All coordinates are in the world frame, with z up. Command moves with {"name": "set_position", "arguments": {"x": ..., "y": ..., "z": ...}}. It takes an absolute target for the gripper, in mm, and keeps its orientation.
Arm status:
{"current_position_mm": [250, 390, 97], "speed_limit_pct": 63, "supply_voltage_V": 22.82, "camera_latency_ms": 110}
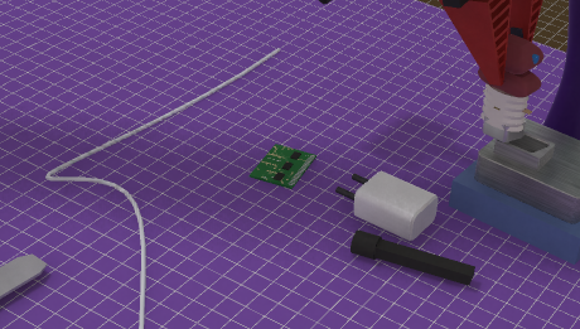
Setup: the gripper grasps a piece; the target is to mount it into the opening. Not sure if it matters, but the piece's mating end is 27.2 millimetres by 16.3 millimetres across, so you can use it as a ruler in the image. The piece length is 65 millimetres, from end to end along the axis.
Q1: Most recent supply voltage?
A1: 22.82 V
